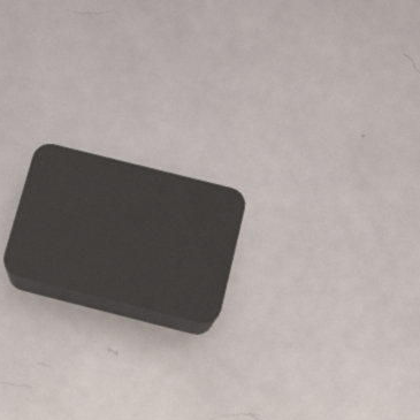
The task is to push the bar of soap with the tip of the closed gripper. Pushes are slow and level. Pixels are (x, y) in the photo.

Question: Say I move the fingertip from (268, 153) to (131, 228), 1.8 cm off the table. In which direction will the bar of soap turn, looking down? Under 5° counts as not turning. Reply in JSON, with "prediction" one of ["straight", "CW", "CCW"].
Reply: {"prediction": "CW"}
